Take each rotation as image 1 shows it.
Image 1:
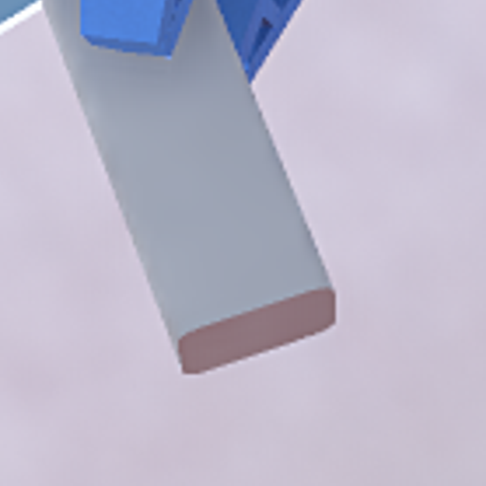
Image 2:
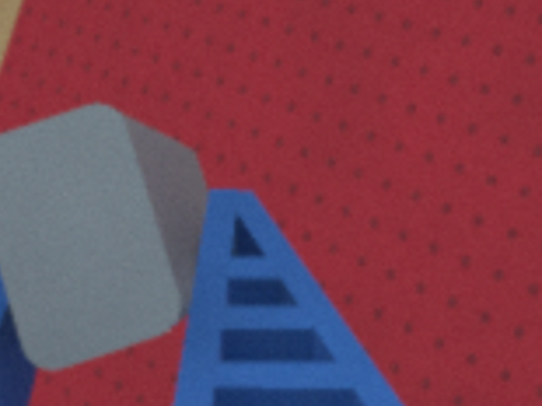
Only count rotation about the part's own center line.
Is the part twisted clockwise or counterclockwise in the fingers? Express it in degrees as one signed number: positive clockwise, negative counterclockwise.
19
